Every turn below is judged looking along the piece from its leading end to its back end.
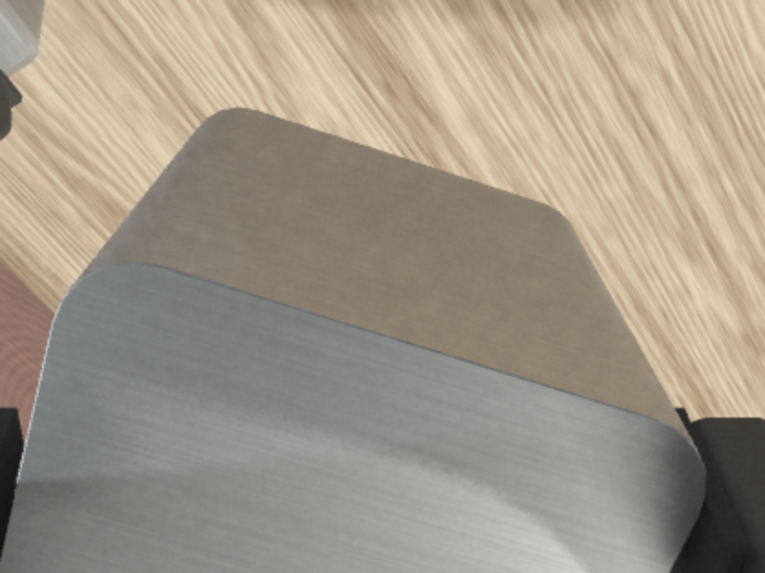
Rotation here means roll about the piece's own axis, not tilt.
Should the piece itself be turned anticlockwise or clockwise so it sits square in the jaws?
Clockwise
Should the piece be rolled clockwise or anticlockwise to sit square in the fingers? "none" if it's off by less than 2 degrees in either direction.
Clockwise
